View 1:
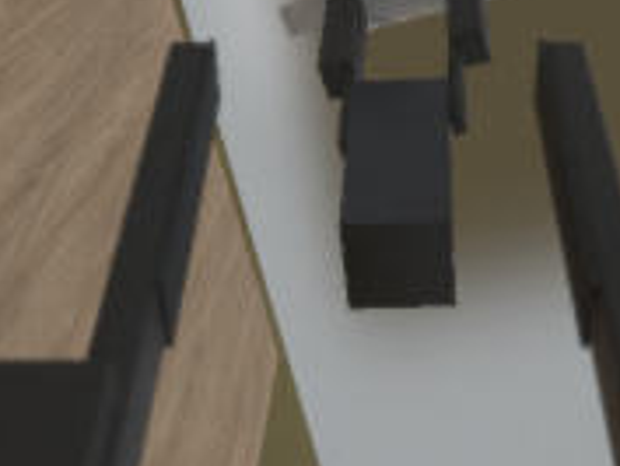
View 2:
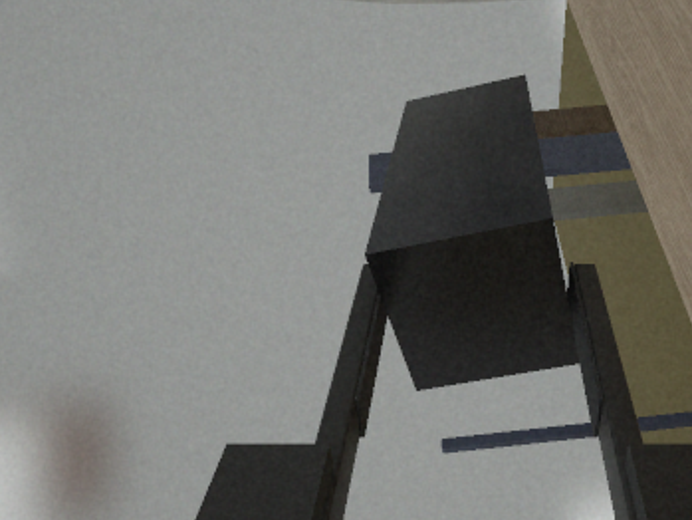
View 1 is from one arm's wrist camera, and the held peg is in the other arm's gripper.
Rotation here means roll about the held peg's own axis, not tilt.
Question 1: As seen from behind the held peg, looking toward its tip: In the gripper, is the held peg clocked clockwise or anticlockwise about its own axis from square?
Anticlockwise
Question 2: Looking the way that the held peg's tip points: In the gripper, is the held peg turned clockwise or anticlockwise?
Anticlockwise
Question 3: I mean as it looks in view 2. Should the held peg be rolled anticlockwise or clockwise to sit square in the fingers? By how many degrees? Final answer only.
13° clockwise
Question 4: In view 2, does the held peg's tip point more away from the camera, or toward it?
Away
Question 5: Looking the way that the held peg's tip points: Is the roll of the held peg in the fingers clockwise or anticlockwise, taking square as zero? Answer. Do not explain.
Anticlockwise
